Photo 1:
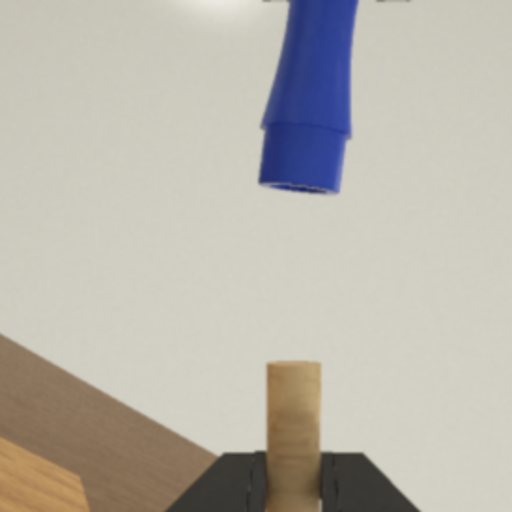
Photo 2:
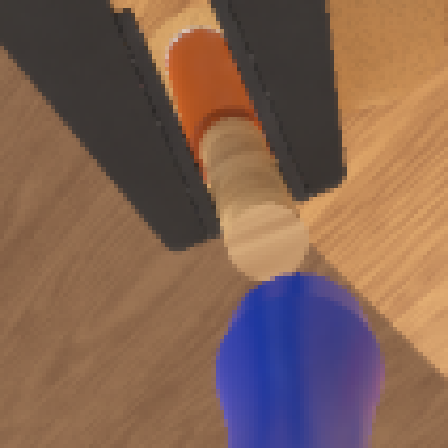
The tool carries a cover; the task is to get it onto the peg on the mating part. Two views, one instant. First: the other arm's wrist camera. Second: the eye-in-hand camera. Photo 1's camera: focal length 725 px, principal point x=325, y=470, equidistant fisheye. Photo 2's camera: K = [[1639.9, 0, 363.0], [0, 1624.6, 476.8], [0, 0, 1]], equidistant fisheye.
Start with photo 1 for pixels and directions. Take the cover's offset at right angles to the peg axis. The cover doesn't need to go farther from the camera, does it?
No, it doesn't.

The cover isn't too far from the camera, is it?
Yes, it is.

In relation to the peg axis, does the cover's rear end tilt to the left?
no

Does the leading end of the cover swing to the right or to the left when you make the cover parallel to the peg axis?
right

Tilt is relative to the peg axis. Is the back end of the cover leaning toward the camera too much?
Yes

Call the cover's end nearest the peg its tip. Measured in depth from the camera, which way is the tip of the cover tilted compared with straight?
Away from the camera
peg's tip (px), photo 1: x=293, y=363
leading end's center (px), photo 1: x=298, y=189
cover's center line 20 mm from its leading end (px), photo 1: x=311, y=88
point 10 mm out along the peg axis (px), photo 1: x=294, y=309
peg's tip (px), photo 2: x=268, y=242
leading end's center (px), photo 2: x=299, y=339
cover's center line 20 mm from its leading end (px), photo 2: x=299, y=405
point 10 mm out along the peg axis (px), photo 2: x=276, y=264
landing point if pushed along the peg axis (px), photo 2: x=268, y=255
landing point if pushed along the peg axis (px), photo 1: x=296, y=362
